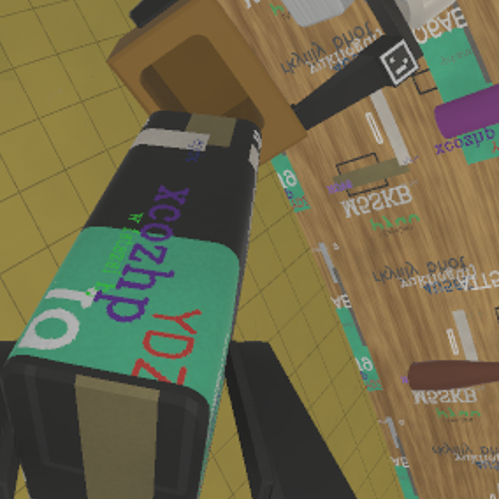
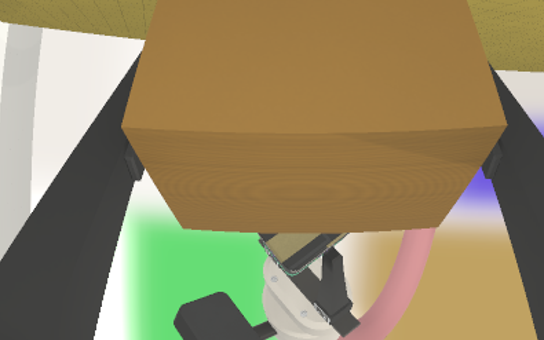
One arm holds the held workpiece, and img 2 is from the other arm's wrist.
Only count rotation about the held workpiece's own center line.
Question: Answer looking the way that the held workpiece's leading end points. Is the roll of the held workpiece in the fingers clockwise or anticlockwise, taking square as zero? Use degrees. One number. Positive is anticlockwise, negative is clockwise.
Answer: 1
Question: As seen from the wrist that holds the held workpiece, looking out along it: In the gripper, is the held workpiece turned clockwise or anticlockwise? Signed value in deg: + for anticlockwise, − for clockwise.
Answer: 1
